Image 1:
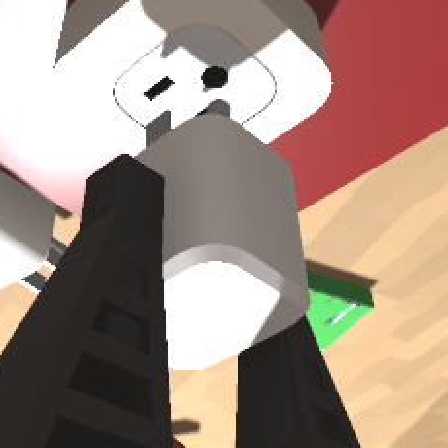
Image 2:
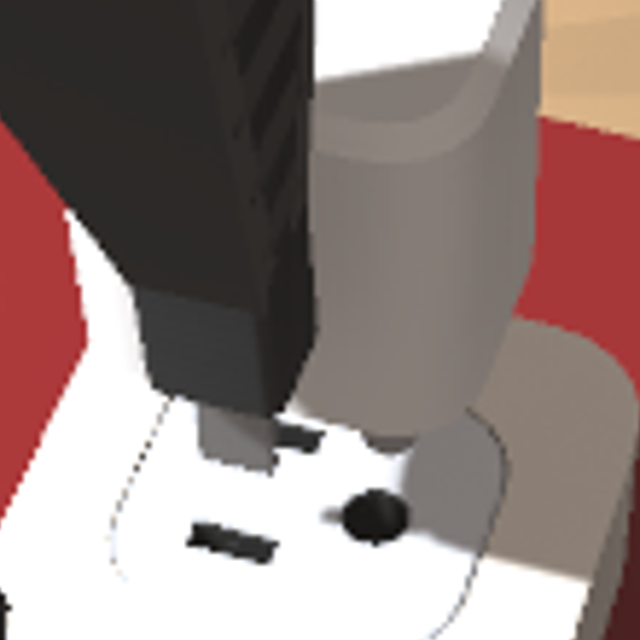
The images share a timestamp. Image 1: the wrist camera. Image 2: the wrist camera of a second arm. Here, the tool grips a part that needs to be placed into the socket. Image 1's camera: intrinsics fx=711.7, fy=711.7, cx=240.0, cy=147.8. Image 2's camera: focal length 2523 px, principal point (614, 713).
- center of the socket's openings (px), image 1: (195, 92)
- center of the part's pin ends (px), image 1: (198, 121)
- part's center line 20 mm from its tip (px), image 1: (199, 192)
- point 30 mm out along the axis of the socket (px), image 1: (197, 192)
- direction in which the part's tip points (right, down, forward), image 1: [-0.05, -0.70, 0.71]
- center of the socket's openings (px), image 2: (311, 501)
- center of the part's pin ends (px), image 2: (322, 421)
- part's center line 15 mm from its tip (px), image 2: (314, 301)
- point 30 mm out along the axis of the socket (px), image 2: (297, 268)
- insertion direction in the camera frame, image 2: [-0.06, 0.53, 0.84]
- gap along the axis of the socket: 11.0 mm
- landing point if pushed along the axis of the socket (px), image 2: (326, 499)
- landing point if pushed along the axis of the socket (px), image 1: (197, 87)
